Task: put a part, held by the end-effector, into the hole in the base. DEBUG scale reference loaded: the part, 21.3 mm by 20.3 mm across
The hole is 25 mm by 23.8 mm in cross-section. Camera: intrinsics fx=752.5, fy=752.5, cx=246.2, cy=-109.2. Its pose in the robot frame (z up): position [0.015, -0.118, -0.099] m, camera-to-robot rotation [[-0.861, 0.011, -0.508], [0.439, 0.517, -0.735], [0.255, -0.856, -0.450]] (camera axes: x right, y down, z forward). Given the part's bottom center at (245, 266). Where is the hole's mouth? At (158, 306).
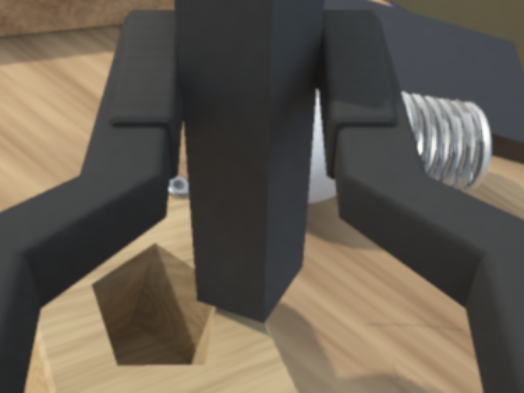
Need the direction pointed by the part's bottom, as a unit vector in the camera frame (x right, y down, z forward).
[0.00, 0.82, 0.58]
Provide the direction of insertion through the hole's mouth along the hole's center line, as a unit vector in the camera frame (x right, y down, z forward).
[-0.25, 0.86, 0.45]
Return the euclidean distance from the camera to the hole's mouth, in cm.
16.0 cm
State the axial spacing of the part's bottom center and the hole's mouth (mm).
4.6 mm
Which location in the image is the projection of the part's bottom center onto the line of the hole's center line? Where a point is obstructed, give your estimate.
(163, 290)
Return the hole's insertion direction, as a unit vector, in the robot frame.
[0.00, 0.00, -1.00]
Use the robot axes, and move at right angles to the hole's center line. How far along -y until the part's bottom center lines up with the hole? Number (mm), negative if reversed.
0.1
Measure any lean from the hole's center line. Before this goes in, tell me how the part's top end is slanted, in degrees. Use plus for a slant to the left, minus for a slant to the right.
+12°
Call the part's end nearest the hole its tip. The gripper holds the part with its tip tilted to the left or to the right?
The tip is tilted to the right.
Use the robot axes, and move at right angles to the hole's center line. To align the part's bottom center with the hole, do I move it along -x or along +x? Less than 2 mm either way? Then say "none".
+x
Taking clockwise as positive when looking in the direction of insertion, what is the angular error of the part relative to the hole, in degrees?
26°
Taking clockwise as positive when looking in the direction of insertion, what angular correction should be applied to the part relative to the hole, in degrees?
-26°
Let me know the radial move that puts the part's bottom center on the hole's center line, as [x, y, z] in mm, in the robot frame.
[17.3, -0.1, 0.0]
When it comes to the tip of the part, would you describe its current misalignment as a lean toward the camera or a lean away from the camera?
Away
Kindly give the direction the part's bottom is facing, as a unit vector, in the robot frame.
[-0.28, 0.00, -0.96]
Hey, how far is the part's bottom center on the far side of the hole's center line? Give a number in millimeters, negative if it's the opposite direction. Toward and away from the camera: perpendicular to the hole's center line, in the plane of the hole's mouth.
11.7
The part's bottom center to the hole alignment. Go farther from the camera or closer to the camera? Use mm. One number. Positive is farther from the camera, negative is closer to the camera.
-11.7
